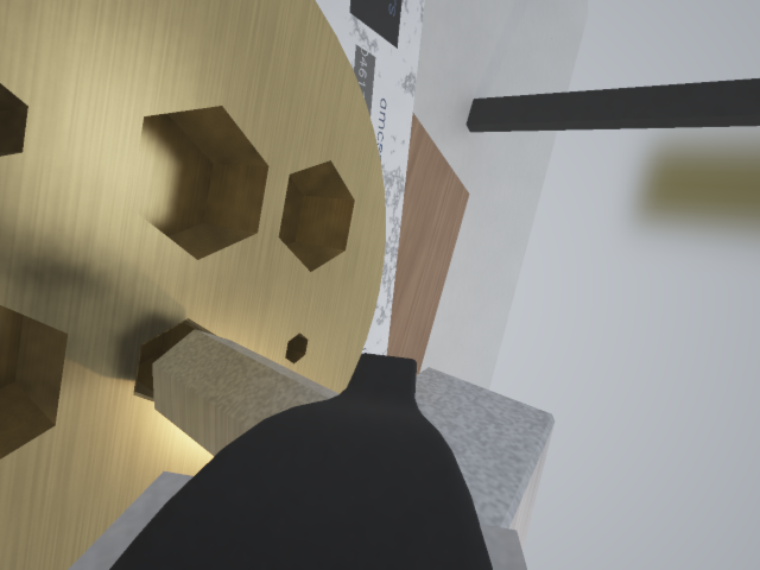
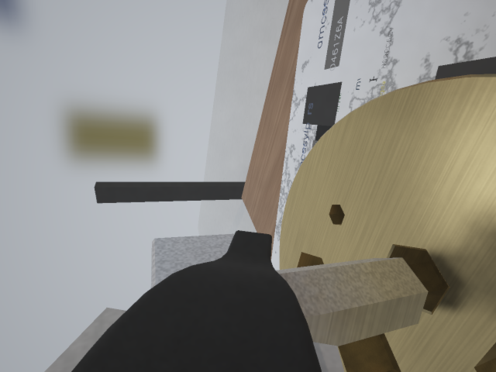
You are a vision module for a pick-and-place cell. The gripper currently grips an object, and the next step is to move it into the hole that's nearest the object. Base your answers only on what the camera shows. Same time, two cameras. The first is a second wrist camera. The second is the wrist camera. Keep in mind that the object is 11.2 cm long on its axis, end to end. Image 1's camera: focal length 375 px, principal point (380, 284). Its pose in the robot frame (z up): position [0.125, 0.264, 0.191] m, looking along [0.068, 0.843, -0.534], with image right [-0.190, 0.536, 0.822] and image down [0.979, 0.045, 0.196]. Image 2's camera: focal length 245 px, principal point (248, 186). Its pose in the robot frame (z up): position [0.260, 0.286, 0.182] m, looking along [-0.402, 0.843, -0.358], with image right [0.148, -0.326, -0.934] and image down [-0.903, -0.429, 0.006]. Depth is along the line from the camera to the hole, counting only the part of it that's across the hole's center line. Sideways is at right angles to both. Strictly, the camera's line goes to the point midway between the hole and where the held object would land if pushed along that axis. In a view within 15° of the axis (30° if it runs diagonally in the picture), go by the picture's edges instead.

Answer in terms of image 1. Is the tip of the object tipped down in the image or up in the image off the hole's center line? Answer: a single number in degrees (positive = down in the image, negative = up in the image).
-1
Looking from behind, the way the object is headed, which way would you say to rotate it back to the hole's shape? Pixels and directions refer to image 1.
Clockwise.
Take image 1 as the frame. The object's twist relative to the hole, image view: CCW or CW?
CCW
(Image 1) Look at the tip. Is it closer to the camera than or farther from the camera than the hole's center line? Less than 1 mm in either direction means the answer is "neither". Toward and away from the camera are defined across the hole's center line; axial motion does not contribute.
closer
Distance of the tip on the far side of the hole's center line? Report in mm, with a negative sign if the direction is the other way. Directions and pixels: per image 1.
-3
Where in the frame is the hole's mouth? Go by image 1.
(181, 364)
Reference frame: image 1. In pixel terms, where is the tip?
(194, 371)
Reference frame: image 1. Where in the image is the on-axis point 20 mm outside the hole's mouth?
(211, 381)
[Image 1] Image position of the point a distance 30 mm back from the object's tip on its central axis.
(247, 404)
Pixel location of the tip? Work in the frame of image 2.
(395, 287)
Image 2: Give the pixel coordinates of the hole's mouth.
(410, 276)
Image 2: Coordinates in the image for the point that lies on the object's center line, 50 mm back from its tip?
(310, 303)
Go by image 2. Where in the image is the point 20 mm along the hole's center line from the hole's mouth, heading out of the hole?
(382, 282)
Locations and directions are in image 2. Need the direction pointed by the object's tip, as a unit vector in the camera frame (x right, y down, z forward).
[0.93, 0.02, 0.37]
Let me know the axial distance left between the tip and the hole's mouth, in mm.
13 mm
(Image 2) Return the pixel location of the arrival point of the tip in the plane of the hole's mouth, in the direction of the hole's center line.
(414, 283)
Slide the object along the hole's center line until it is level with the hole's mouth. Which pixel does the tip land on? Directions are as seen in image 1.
(174, 360)
